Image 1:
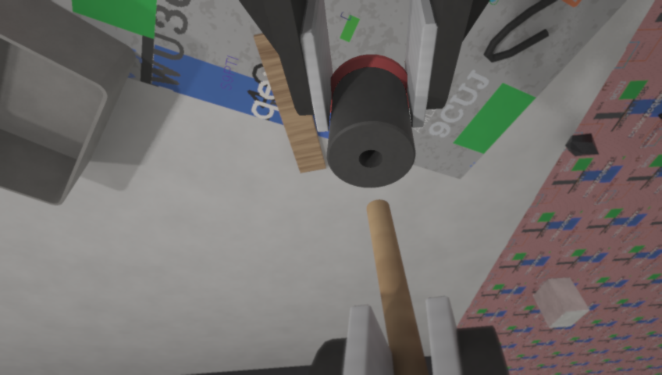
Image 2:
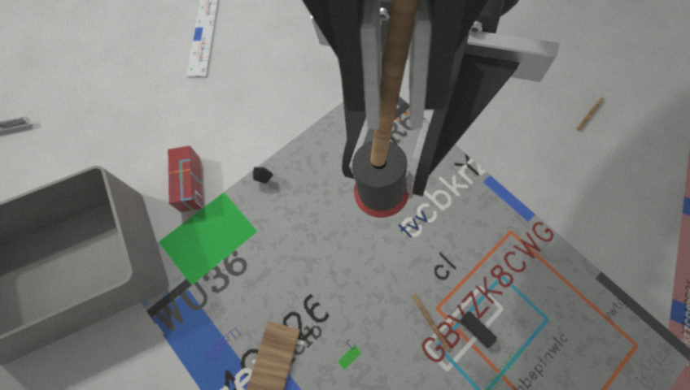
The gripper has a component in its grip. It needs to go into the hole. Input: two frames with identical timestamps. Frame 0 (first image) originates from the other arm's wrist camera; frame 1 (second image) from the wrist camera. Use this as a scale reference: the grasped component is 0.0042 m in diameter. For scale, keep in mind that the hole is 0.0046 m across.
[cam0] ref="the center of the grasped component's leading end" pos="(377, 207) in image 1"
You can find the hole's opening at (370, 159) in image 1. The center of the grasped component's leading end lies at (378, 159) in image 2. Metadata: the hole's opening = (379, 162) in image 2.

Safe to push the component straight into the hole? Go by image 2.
Not yet. Tilt the component's rear end 7° to the left, pivoting on its tip. Shift the component 3.8 mm away from the viewer. Then push it straight in.

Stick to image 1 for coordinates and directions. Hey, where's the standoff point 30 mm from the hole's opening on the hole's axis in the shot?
(374, 310)

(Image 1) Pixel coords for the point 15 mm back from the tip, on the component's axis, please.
(392, 280)

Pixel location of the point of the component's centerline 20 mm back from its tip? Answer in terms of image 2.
(385, 116)

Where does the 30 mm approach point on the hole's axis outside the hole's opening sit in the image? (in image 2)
(374, 101)

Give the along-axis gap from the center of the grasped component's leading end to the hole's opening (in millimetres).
9.1

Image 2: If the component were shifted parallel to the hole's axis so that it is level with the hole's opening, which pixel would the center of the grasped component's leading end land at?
(379, 174)

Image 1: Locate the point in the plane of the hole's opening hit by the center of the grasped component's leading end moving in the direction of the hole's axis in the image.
(376, 172)

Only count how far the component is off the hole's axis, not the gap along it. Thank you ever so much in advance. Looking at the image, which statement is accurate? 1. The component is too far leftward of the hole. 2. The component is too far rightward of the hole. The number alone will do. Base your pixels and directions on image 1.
2

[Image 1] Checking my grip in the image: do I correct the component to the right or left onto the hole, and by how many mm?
Left, 1.0 mm
